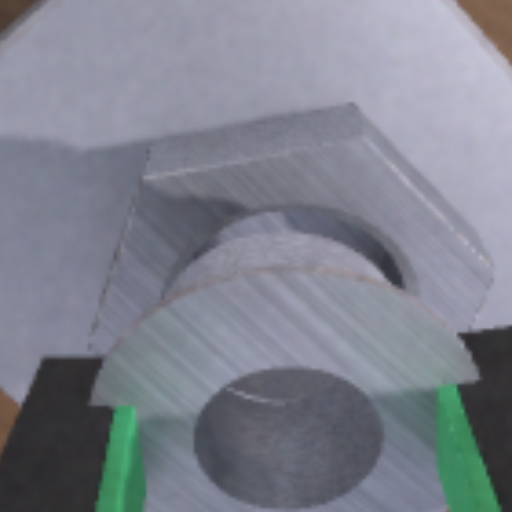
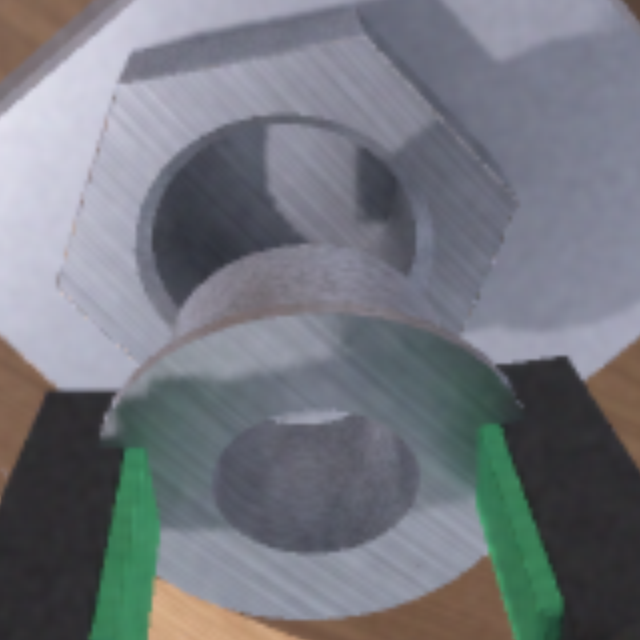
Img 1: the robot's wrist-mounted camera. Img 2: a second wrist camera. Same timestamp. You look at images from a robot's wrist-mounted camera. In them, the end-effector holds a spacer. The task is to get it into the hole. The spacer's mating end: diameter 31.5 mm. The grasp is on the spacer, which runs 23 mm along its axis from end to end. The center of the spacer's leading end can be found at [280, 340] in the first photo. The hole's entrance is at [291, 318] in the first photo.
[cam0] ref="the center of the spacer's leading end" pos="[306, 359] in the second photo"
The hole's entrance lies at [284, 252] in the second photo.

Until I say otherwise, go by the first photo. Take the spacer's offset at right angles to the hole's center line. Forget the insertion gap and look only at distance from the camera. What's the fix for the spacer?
Move it away from the camera.

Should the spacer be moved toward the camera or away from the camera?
away from the camera

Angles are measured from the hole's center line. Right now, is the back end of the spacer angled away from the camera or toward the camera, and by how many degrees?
Toward the camera, 3 degrees

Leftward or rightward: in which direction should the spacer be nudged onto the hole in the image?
Rightward
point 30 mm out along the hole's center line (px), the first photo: [304, 446]
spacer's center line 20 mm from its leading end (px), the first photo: [287, 429]
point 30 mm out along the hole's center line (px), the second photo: [290, 381]
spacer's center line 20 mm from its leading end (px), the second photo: [314, 470]
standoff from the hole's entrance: 15.7 mm
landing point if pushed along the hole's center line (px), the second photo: [301, 295]
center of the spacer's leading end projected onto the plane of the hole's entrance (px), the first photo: [276, 281]

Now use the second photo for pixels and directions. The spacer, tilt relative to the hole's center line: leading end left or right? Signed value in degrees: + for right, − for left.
0
